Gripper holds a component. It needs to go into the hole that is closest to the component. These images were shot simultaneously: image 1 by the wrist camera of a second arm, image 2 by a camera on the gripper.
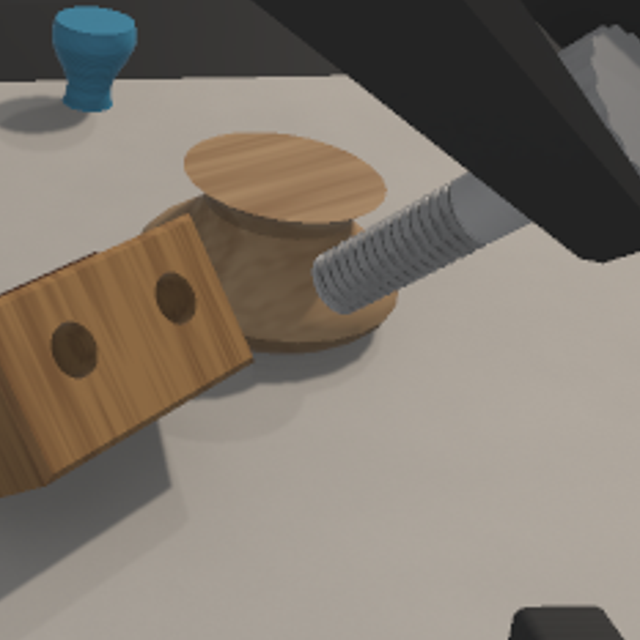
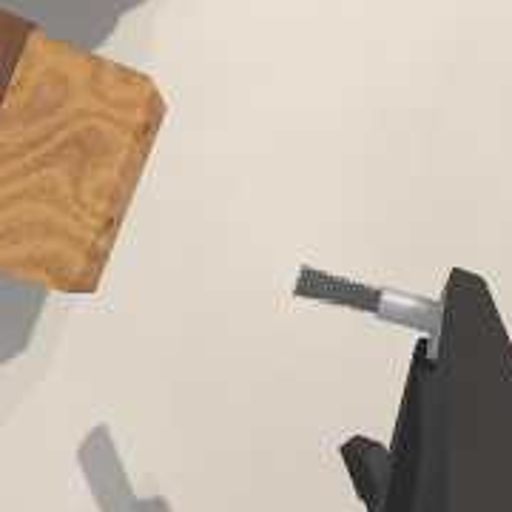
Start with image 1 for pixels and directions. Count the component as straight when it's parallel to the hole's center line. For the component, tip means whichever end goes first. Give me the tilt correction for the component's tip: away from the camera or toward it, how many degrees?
Away from the camera, 4°
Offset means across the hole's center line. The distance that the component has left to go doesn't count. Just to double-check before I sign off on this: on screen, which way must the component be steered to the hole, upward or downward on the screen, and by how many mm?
Upward, 4 mm
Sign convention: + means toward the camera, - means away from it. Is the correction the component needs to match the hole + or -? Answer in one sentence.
The correction is +.
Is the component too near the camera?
No
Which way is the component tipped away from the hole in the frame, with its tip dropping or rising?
dropping
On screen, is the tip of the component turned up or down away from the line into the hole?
down
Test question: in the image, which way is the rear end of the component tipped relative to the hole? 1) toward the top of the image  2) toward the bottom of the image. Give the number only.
1
